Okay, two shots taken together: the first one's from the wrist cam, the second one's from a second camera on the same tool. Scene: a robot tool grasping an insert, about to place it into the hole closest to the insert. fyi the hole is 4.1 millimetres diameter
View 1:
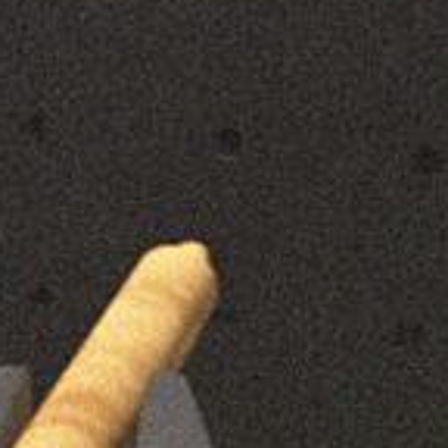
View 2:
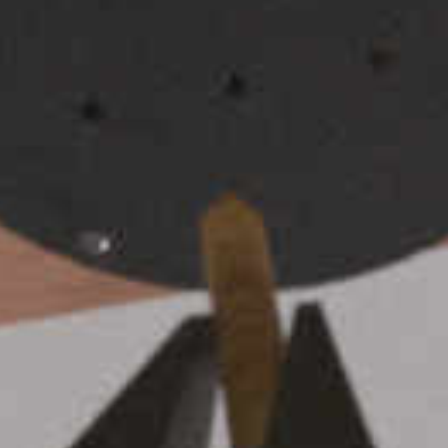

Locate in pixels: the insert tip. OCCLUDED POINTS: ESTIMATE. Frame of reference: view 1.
[193, 258]
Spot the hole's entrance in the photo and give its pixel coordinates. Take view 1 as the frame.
[228, 143]
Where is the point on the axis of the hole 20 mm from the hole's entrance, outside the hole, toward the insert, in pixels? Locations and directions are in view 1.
[206, 214]
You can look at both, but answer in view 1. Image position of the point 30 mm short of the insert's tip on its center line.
[110, 393]
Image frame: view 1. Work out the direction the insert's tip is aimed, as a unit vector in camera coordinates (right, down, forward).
[0.24, -0.47, 0.85]
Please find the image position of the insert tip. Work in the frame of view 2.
[227, 202]
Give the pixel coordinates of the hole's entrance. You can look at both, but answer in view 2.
[234, 85]
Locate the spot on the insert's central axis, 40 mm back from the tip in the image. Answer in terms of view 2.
[255, 372]
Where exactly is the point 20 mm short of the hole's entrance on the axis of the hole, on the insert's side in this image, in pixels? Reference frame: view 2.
[231, 139]
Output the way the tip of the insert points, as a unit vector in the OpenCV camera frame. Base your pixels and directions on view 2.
[-0.19, -0.61, 0.77]
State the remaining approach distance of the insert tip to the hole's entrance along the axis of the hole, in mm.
35 mm
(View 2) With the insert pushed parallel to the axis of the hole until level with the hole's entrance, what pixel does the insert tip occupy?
[233, 98]
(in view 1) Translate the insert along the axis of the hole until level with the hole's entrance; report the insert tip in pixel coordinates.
[236, 125]
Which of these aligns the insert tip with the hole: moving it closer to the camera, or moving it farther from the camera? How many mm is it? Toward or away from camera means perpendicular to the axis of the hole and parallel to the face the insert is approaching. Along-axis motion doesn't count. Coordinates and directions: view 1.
farther, 3 mm
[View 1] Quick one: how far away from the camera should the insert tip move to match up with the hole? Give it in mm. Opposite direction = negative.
+3
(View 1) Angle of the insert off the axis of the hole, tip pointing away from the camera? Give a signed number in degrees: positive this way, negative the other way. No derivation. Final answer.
+1.1
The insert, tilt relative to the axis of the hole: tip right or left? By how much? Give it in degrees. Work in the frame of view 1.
right, 7.2°
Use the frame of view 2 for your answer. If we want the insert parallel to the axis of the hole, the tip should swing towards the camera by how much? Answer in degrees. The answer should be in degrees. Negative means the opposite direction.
-0.9
